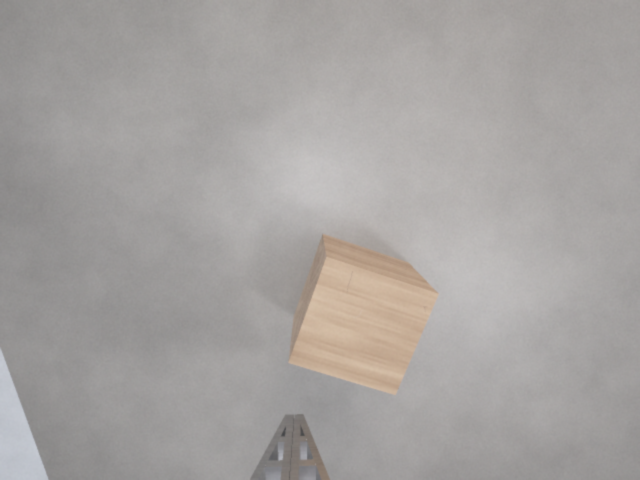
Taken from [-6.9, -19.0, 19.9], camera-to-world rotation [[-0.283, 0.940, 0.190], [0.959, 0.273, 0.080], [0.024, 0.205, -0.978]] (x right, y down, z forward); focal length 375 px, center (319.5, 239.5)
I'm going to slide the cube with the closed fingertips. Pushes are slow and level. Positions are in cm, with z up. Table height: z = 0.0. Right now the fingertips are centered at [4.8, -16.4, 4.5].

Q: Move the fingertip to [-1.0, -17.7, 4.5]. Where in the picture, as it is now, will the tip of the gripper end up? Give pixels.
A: [302, 302]

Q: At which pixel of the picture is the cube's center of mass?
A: [355, 306]

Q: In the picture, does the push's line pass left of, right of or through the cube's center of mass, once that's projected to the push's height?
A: Left of it

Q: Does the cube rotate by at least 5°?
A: Yes.
